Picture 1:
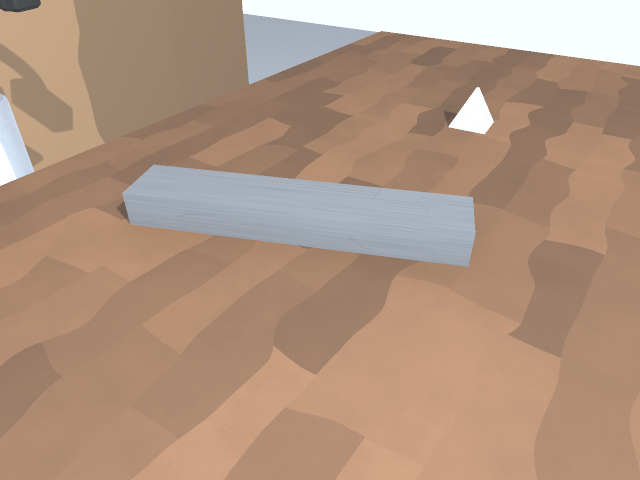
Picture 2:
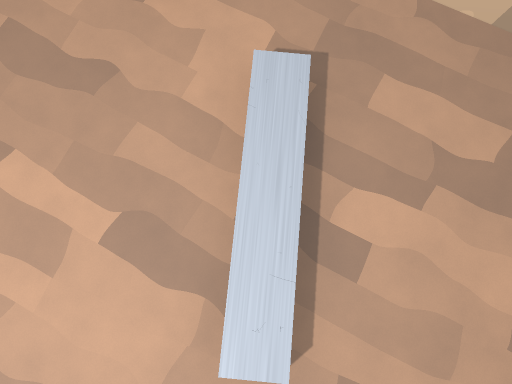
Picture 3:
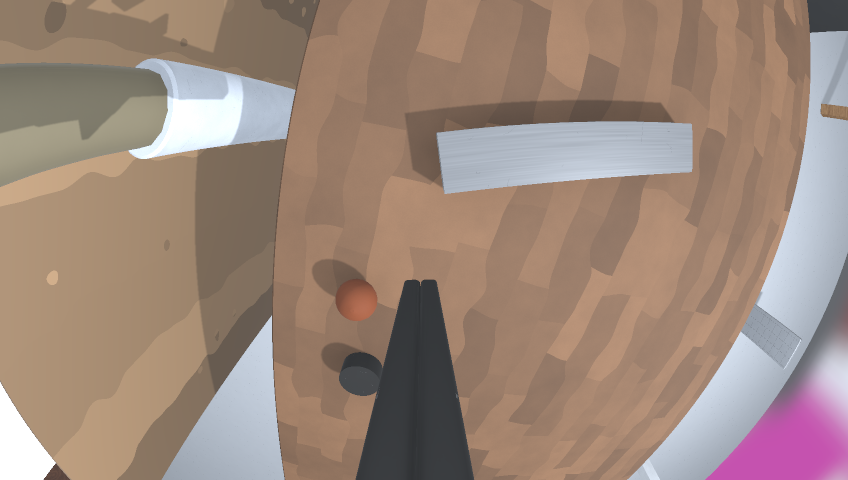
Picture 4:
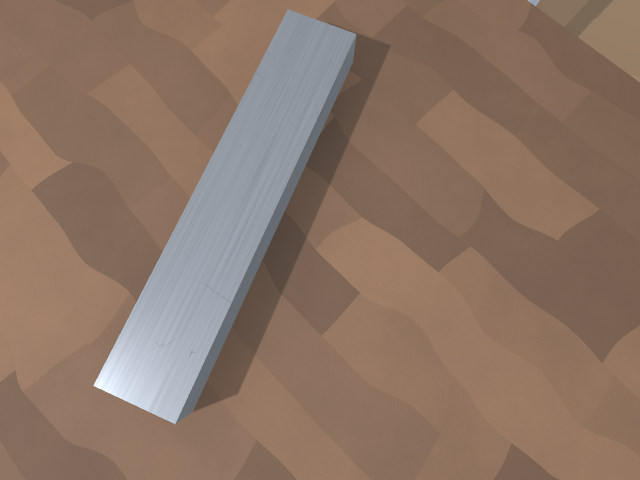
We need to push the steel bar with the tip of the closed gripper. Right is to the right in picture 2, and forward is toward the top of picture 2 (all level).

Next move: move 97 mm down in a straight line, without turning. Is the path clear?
Yes
